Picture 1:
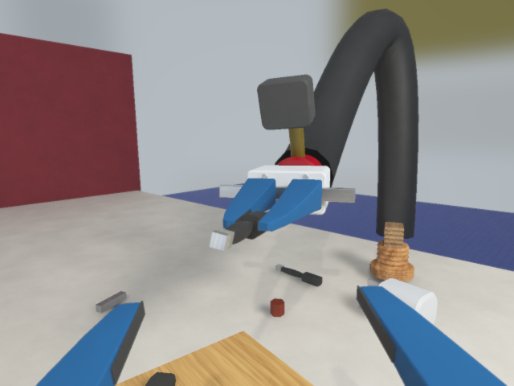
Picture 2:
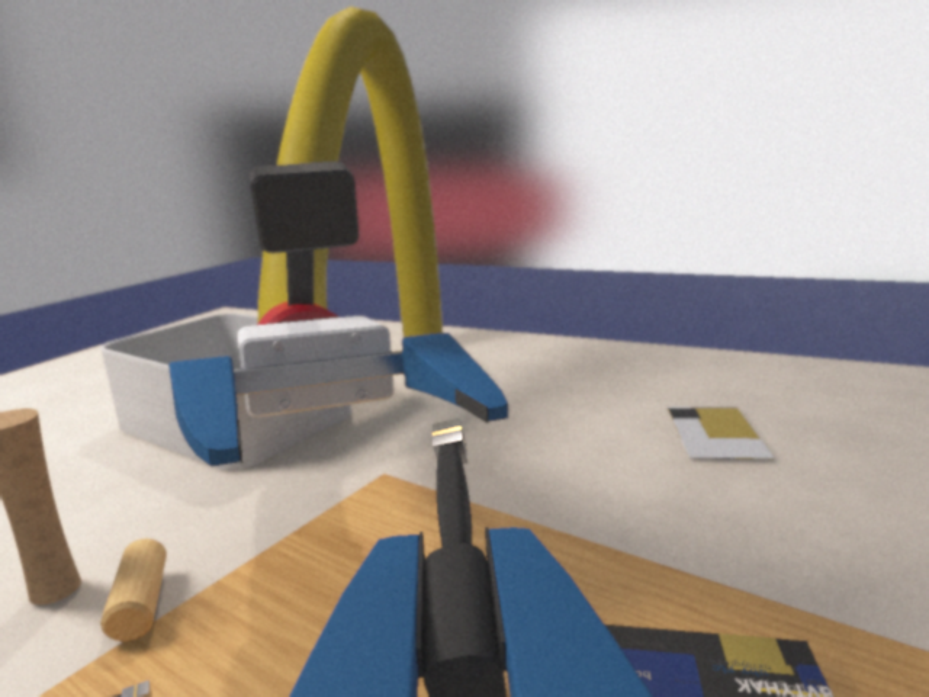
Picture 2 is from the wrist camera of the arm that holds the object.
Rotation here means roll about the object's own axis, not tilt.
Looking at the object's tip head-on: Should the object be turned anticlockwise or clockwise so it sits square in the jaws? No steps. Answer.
Anticlockwise
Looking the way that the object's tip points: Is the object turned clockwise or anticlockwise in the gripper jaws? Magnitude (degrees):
Anticlockwise, 11 degrees
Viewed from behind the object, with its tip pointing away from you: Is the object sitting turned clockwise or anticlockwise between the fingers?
Anticlockwise
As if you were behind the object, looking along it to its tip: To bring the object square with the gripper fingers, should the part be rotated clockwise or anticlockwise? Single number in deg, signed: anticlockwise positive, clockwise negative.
-11
